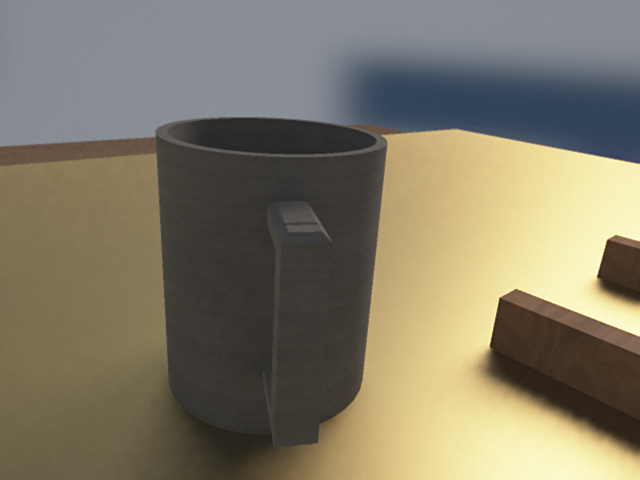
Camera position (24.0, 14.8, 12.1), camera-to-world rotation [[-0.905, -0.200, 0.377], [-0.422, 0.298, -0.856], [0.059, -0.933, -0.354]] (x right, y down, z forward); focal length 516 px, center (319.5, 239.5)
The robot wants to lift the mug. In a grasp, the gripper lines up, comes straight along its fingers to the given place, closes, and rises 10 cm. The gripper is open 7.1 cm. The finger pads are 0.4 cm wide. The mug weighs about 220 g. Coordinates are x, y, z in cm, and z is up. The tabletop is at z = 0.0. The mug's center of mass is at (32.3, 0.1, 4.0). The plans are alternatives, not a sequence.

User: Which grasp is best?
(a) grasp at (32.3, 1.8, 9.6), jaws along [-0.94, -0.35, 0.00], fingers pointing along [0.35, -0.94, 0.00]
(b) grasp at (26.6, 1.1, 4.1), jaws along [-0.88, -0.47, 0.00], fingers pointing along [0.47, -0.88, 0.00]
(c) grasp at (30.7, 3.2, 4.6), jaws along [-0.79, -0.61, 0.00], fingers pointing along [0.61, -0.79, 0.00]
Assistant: (c)

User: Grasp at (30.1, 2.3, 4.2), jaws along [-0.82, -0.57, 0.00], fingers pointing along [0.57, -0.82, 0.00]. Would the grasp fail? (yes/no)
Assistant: no

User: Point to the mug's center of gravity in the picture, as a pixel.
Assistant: (272, 282)

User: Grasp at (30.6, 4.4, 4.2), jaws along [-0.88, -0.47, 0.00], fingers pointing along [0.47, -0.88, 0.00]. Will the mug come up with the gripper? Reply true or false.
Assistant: true

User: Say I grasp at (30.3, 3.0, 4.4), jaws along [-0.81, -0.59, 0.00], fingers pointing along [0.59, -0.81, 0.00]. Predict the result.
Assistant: It's held firmly, and lifts cleanly.
